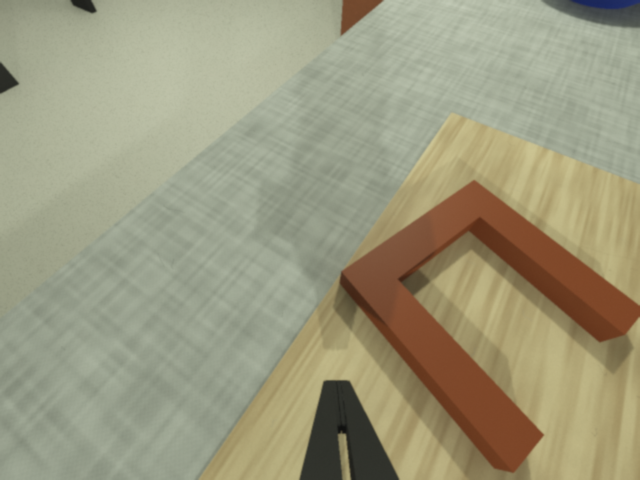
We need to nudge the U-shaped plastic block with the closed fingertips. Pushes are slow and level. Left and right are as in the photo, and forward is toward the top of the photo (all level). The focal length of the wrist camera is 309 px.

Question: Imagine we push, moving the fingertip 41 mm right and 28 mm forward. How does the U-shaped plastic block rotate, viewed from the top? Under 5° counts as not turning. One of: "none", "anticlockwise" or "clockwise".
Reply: none
